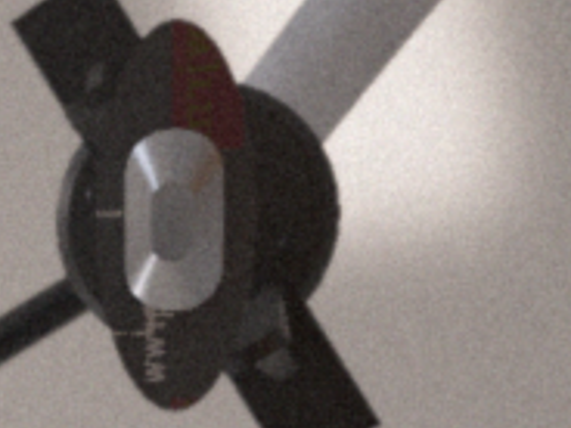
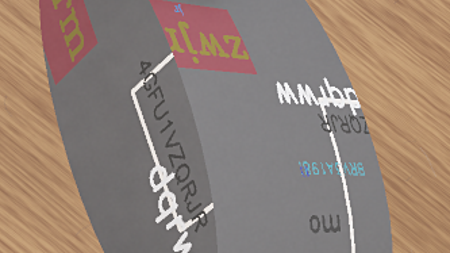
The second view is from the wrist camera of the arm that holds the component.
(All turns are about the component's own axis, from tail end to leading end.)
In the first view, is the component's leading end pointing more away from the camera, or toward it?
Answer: toward

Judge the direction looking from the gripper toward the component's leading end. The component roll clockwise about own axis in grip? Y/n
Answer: no

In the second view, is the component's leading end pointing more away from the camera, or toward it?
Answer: away

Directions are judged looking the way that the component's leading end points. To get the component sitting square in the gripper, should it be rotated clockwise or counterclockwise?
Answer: clockwise

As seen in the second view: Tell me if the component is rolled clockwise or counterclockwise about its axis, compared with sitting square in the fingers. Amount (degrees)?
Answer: 31 deg counterclockwise

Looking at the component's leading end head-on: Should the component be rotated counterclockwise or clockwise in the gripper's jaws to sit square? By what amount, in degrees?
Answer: 31 deg counterclockwise
